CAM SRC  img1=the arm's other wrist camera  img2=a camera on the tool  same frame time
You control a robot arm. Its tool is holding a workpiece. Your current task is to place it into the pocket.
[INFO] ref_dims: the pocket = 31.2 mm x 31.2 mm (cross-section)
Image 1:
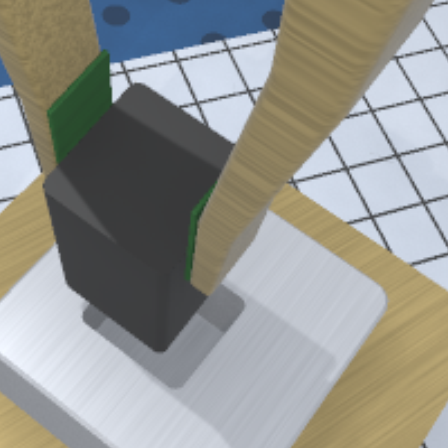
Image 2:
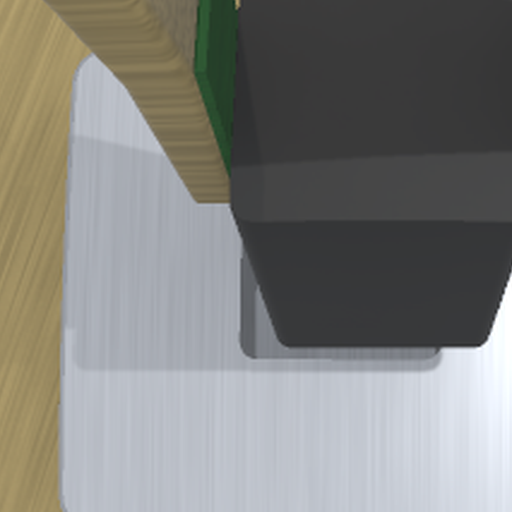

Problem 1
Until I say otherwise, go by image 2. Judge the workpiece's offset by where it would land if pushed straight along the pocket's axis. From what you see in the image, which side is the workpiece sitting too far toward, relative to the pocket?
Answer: The right

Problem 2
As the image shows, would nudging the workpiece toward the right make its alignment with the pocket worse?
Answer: Yes

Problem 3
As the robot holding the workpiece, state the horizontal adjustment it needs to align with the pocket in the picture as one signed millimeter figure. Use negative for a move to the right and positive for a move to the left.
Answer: +6 mm

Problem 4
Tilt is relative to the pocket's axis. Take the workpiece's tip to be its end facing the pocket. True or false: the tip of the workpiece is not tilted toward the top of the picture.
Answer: True

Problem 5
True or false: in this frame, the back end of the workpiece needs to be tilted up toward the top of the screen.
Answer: False
